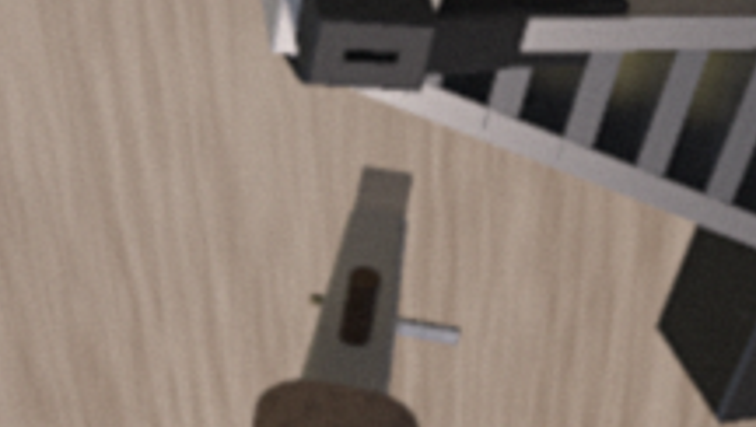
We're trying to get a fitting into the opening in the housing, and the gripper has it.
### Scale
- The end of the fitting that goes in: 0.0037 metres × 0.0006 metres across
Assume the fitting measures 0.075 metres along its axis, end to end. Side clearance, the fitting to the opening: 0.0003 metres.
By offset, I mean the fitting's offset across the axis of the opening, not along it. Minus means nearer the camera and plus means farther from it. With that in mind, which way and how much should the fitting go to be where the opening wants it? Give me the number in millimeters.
-1.7 mm
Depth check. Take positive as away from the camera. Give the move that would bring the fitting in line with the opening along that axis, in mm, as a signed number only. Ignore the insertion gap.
-1.7
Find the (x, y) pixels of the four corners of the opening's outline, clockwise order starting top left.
(344, 48), (400, 51), (397, 65), (341, 61)
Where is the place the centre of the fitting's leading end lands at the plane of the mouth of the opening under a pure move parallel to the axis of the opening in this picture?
(365, 78)
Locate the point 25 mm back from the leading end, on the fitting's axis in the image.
(338, 417)
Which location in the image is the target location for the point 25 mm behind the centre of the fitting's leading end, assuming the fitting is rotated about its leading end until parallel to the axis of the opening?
(443, 413)
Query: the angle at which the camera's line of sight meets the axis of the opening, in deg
34°
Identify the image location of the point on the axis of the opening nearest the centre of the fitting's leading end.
(393, 150)
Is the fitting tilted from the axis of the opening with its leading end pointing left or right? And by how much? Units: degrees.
Right, 15°
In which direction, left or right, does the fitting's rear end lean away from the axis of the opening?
Left
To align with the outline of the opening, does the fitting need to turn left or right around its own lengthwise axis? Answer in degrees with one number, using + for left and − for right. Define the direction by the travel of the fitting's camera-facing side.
-3
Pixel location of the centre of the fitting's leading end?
(387, 172)
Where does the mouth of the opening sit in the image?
(371, 56)
